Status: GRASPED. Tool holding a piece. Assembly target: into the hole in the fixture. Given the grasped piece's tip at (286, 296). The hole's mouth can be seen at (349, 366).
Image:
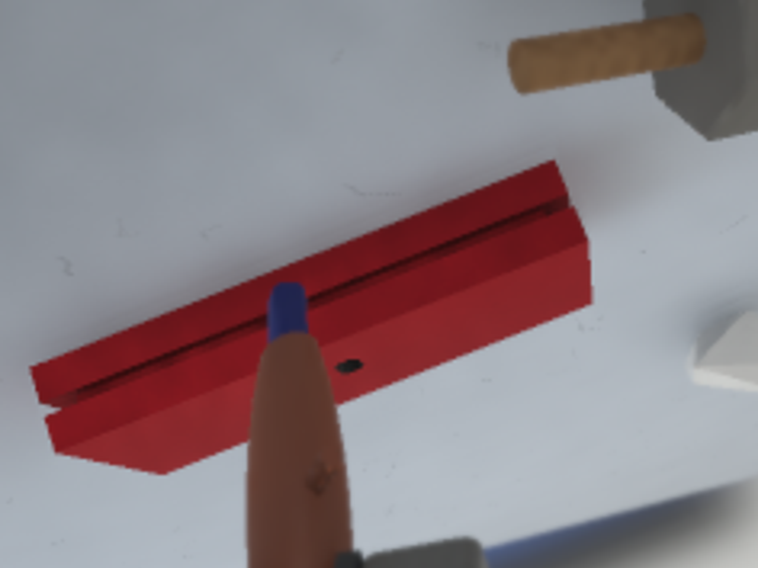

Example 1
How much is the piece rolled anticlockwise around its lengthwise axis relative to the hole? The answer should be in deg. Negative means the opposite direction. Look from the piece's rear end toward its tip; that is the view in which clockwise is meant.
-31

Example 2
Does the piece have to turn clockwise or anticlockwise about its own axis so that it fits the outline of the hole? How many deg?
Anticlockwise, 31 degrees

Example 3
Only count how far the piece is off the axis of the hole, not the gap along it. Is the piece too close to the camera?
Yes.

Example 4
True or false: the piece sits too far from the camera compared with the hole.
False

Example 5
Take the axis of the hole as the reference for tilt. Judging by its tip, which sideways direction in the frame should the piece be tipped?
Left

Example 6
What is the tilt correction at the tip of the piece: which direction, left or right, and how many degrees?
Left, 14°

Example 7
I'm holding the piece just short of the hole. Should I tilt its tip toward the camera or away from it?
Toward the camera.

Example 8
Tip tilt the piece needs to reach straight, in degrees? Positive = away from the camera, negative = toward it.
-10°

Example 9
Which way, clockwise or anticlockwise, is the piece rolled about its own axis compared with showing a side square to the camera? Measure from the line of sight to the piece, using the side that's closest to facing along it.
Clockwise
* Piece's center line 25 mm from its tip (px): (299, 549)
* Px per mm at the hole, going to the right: 7.7
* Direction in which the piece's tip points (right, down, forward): [-0.15, -0.91, 0.37]
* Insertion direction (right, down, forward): [-0.37, -0.91, 0.17]
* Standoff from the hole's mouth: 2.0 mm
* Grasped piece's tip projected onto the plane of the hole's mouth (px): (279, 277)
